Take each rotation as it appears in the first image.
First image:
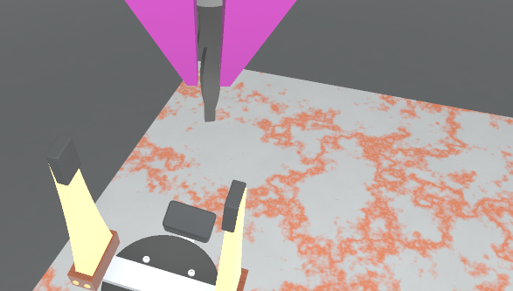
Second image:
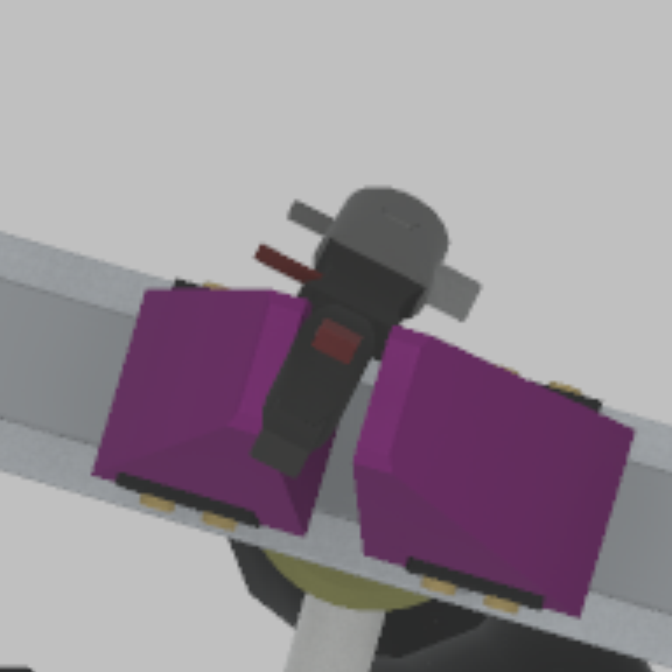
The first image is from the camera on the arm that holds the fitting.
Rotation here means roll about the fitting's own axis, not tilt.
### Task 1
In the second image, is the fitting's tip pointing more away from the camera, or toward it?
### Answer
toward
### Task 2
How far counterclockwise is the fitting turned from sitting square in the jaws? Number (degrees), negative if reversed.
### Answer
12
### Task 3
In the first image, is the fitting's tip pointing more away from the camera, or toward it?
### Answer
away
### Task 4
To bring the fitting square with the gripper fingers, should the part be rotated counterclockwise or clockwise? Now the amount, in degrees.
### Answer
clockwise, 12 degrees
